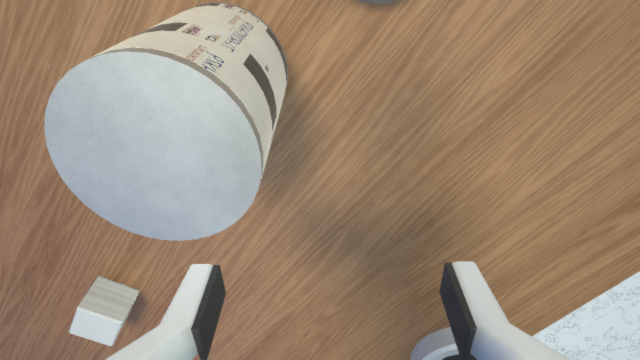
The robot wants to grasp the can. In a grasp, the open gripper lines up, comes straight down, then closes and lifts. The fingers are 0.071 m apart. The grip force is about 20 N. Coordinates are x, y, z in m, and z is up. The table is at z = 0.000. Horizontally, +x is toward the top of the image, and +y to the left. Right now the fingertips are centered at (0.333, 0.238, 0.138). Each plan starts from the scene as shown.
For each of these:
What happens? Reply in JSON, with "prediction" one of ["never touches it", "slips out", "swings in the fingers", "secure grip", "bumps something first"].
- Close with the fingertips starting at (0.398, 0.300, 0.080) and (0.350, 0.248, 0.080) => {"prediction": "bumps something first"}
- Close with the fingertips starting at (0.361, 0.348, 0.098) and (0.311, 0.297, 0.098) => {"prediction": "slips out"}
